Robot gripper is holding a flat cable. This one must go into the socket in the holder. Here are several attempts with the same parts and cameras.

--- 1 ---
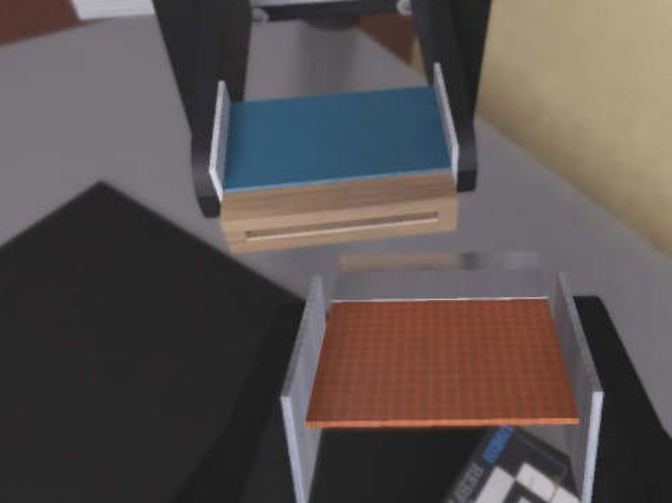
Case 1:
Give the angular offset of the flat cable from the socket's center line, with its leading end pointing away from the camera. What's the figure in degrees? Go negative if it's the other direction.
23.8
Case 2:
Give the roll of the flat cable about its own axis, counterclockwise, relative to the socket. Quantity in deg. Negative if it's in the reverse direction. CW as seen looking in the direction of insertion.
0.0
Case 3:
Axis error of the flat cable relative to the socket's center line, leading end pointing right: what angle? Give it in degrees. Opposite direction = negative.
6.6
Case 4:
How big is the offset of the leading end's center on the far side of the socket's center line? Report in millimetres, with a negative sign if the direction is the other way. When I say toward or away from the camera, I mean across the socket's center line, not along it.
-0.2
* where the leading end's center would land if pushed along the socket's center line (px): x=430, y=214
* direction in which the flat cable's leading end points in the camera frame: [0.00, -0.42, 0.91]
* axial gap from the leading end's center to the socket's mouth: 7.2 mm

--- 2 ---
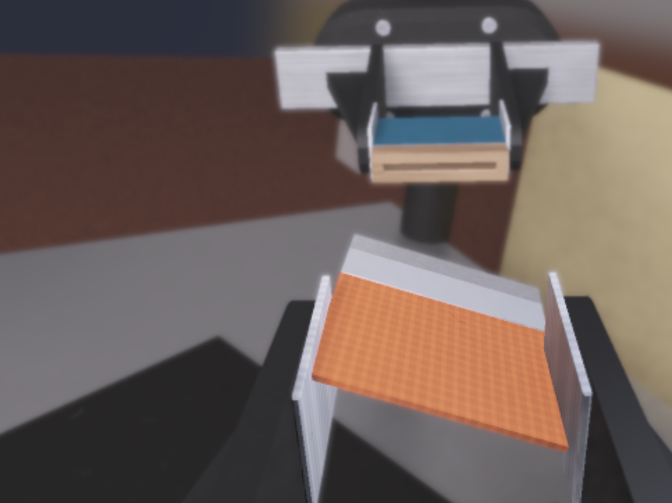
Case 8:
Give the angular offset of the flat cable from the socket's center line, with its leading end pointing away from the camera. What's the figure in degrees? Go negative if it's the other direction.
4.7
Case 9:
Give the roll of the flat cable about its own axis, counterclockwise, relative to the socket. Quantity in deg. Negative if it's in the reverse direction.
-18.1
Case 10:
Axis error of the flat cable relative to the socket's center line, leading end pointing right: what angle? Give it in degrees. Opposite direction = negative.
2.6
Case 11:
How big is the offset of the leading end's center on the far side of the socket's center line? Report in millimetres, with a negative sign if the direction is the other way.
-16.9
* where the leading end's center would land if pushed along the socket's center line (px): x=439, y=99
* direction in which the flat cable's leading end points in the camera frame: [0.05, -0.35, 0.94]
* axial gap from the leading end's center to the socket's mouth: 67.1 mm

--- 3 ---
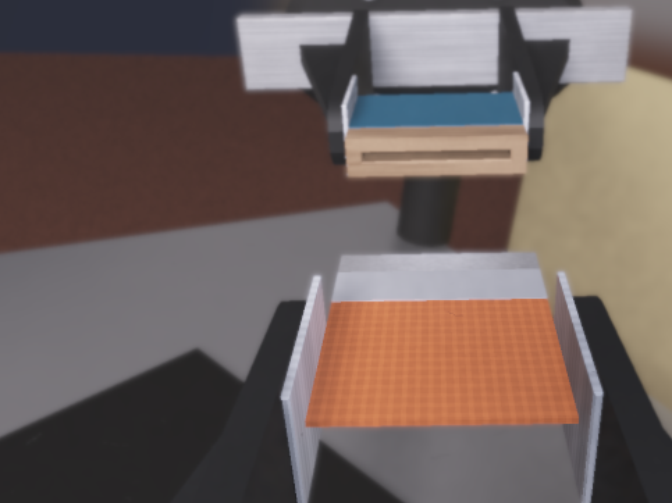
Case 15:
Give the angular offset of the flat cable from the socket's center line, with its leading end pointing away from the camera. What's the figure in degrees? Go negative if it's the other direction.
0.0
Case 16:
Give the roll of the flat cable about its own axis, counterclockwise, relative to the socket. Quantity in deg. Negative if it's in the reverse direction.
0.0
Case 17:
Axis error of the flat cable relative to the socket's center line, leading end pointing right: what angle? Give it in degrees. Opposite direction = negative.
0.0
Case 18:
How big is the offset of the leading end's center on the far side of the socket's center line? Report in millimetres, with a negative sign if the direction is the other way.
0.0
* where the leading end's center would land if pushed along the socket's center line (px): x=436, y=156
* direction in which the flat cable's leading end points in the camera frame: [0.00, -0.42, 0.91]
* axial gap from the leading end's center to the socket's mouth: 33.0 mm

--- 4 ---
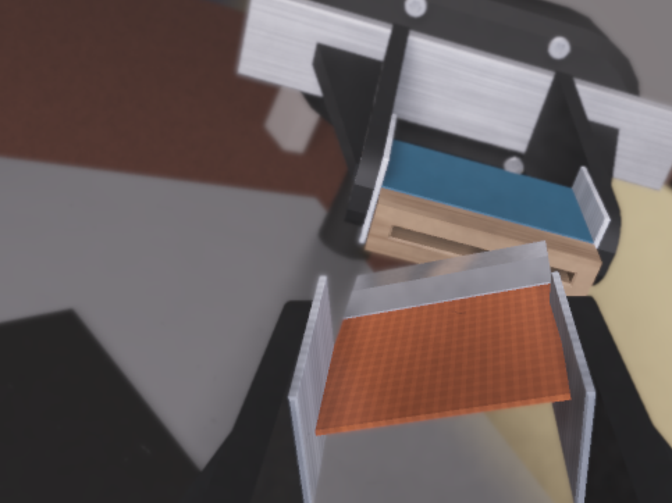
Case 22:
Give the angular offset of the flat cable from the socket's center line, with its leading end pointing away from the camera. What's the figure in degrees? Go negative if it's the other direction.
2.6
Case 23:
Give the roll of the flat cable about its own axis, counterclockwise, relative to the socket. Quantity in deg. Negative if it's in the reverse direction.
31.0
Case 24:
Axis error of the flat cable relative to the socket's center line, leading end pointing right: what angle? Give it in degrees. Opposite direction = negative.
3.7
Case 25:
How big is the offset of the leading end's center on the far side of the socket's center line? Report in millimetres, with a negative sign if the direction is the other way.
-1.5
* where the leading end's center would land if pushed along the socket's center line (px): x=449, y=249
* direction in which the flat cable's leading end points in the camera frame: [0.09, -0.37, 0.92]
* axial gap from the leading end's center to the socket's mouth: 3.3 mm

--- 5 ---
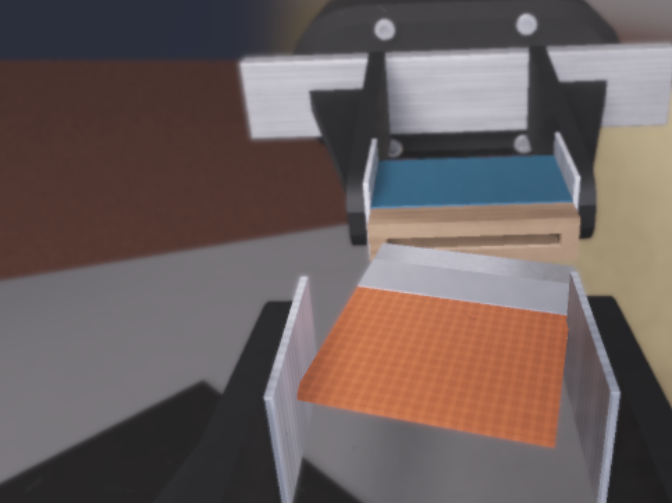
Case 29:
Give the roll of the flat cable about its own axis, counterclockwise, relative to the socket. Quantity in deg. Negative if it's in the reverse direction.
-0.8
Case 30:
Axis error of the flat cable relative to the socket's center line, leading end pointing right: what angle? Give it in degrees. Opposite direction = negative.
14.5
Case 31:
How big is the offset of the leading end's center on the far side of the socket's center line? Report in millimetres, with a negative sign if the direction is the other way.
-5.5
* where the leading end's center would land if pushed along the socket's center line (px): x=470, y=211
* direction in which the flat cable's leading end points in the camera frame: [0.26, -0.42, 0.87]
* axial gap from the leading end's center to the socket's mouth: 12.9 mm

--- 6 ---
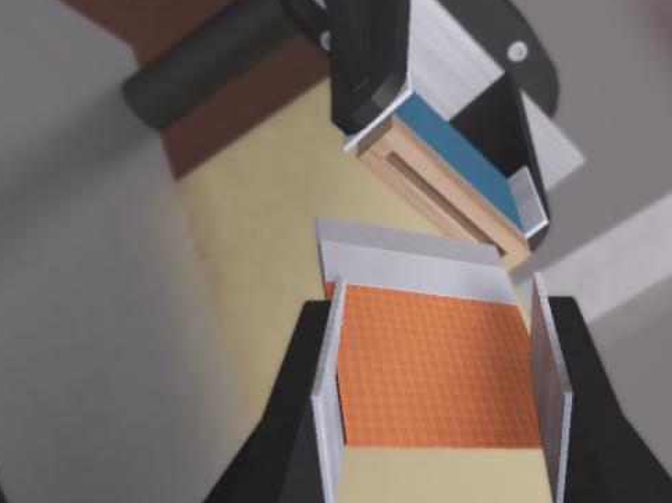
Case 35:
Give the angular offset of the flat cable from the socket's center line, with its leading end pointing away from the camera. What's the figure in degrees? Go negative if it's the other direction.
-12.8
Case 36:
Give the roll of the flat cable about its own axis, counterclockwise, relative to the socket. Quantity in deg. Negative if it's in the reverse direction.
23.1
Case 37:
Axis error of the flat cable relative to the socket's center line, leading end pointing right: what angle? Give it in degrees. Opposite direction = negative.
-7.8
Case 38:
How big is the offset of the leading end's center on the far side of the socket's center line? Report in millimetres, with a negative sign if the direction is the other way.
-6.9
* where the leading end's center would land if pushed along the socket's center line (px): x=406, y=175
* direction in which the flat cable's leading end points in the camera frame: [-0.22, -0.65, 0.73]
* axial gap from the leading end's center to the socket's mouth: 15.0 mm

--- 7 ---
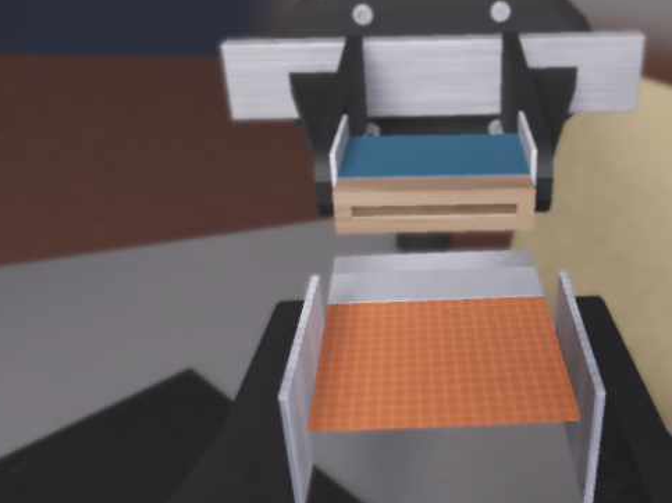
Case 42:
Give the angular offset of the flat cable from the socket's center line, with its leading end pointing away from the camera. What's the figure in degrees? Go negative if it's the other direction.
-0.4
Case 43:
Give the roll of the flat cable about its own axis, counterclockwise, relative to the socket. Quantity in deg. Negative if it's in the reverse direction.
0.0
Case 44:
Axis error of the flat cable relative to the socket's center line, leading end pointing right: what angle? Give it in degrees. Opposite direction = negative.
-2.1
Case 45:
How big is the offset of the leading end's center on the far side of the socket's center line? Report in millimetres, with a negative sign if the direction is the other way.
-3.4
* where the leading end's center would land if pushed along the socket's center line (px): x=432, y=192
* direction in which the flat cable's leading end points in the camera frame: [-0.03, -0.43, 0.90]
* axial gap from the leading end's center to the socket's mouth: 18.8 mm
